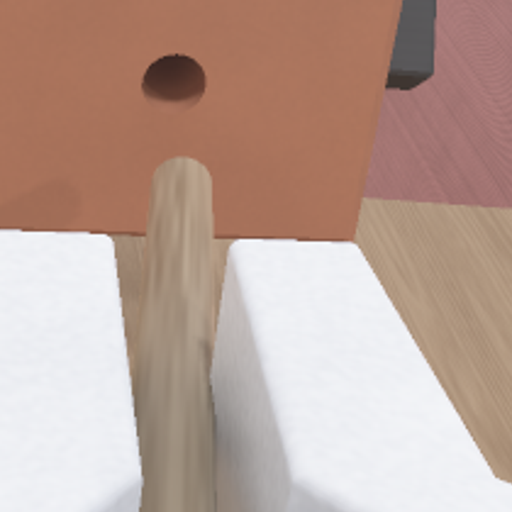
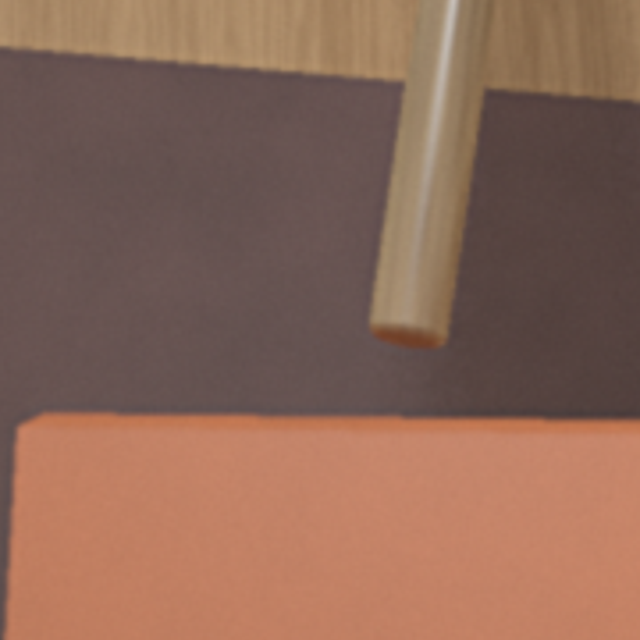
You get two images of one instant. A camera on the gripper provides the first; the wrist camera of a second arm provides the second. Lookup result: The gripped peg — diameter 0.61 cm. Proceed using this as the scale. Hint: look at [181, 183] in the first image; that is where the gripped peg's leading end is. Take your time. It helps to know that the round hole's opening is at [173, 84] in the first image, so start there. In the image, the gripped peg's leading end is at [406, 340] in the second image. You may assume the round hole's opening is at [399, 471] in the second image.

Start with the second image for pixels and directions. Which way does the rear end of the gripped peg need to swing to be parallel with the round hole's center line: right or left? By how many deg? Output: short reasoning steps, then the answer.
Tip at [406, 340]
20 mm back along its center line: [443, 93]
If it were straight, that would be at [411, 101]
The difference has a component of 32.3 px right
At about 12.58 px/mm, that's 32.3 / 12.58 = 2.6 mm
Its rear end leans asin(2.6 / 20) = 7° that way, so its tip points left
Answer: 7 degrees left
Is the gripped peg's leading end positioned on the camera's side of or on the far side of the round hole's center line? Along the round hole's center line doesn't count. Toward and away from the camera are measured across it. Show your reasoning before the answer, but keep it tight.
The second image: tip at [406, 340], round hole at [399, 471]
The first image: tip at [181, 183], round hole at [173, 84]
Let g be the gap along the axis, d the offset away from the second image's camera, and s the offset to the right in the second image
s ≈ 0.4 mm
In the second image it looks 10.3 mm out along the axis: 0.97 g - 0.25 d = 10.3
In the first image it looks 9.8 mm out along the axis: 0.42 g + 0.88 d - 0.23 s = 9.8
Solving: g = 12.0 mm, d = 5.5 mm
Answer: far side
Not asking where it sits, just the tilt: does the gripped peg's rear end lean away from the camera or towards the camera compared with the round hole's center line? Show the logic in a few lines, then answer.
Tip at [406, 340]
20 mm back along its center line: [443, 93]
If it were straight, that would be at [411, 101]
The difference has a component of 13.3 px towards the camera
At about 6.19 px/mm, that's 13.3 / 6.19 = 2.1 mm
Its rear end leans asin(2.1 / 20) = 6° that way, so its tip points away from the camera
Answer: towards
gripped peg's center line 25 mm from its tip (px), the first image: [176, 297]
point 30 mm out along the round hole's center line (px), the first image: [210, 226]
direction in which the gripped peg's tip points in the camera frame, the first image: [0.11, -0.42, 0.90]
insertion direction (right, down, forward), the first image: [-0.02, -0.51, 0.86]
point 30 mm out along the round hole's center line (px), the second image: [406, 91]
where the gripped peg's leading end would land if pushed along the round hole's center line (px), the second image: [404, 489]
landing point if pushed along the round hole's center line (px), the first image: [169, 131]
